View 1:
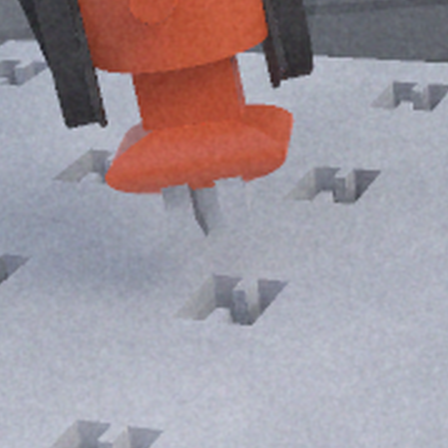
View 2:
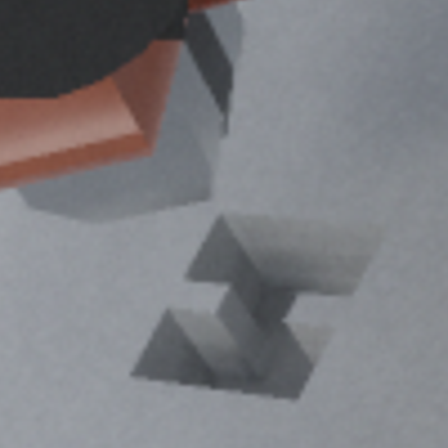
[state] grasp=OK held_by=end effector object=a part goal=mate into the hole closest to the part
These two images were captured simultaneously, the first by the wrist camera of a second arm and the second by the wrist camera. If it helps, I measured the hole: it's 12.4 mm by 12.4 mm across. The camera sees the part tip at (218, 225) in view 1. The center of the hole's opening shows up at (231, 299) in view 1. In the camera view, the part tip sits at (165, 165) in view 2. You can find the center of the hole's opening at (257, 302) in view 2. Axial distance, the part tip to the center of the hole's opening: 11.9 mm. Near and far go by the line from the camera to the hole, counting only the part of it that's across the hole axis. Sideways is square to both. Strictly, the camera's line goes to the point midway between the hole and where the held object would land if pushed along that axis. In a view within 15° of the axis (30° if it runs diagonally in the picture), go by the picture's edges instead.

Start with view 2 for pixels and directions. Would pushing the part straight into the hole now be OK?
No. Swing the part's top 3 degrees left and 2 degrees toward the camera, pivoting on its bottom. Turn it 20 degrees clockwise, as seen from its top. Then slide it straight in.
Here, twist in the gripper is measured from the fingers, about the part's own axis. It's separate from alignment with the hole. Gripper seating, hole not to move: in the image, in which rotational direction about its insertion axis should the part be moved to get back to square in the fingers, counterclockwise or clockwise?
Counterclockwise
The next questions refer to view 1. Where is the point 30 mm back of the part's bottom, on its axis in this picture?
(175, 23)
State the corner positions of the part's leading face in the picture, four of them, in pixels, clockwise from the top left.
(196, 218), (246, 210), (241, 232), (190, 240)
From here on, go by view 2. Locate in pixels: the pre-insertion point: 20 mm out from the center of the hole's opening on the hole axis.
(99, 65)
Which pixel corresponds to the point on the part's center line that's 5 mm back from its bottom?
(127, 98)
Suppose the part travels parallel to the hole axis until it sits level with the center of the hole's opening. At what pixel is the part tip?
(254, 300)
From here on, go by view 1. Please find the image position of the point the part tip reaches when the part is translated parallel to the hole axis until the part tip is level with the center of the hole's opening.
(229, 300)
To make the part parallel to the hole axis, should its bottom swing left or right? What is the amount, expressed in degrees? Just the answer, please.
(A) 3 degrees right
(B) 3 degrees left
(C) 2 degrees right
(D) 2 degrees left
B
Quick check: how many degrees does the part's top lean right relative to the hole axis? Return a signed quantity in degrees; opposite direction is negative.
-3
